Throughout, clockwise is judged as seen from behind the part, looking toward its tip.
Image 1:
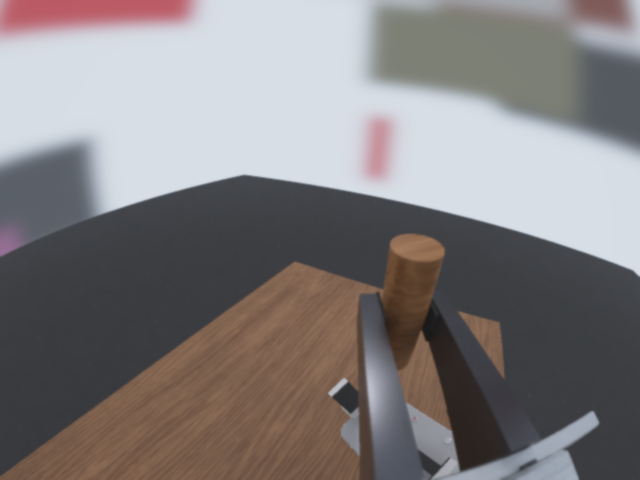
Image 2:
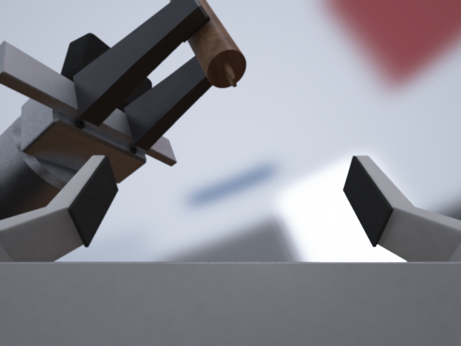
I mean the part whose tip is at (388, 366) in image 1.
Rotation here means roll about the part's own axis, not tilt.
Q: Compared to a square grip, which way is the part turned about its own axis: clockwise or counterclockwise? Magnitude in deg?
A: Counterclockwise, 20°

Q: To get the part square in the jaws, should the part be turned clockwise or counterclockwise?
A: Clockwise
